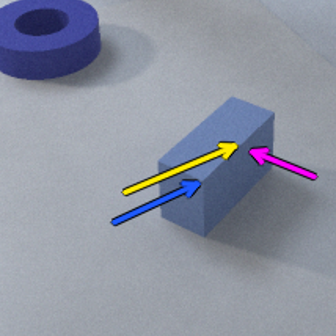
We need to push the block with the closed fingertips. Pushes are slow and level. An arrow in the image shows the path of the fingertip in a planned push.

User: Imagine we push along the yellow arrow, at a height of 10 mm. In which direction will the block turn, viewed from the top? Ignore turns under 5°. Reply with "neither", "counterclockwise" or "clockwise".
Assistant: clockwise
